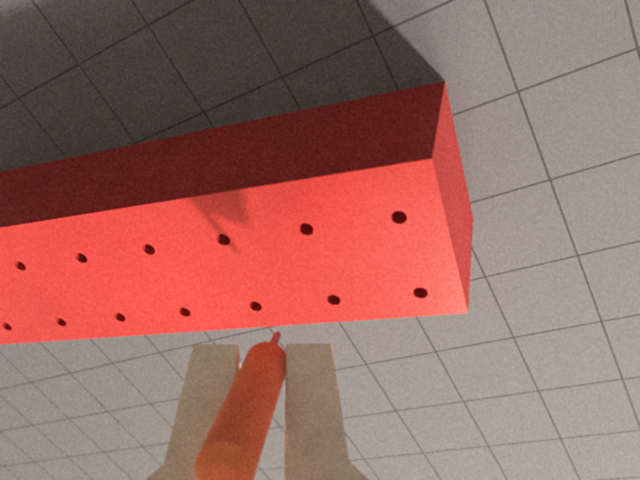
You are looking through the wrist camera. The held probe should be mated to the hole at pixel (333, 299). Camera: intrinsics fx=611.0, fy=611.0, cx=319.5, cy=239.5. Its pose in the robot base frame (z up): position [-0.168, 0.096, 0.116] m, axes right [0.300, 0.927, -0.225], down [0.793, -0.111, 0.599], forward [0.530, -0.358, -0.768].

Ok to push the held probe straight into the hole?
Not yet. Swing the held probe's rear end 27° away from the camera, pivoting on its tip. Shift the held probe 9.0 mm right and 3.2 mm towards the camera. Then guide it straight in.
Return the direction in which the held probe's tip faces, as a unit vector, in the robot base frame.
[0.37, -0.25, -0.89]
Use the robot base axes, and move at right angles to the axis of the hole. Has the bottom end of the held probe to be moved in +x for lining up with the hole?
Yes
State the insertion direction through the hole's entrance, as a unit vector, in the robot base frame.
[0.00, 0.00, -1.00]
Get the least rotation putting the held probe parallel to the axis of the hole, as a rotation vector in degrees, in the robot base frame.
[15, 22, 0]
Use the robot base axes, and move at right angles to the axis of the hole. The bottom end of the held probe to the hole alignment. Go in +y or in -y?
+y
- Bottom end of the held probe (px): [278, 331]
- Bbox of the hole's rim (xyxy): [326, 294, 340, 305]
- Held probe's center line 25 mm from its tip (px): [258, 383]
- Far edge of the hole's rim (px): [331, 304]
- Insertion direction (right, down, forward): [0.23, -0.60, 0.77]
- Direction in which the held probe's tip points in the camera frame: [0.08, -0.21, 0.97]
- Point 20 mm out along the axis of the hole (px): [312, 367]
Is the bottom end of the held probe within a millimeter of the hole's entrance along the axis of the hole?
No
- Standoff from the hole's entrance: 11.2 mm
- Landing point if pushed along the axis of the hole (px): [292, 296]
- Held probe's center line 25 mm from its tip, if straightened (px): [240, 429]
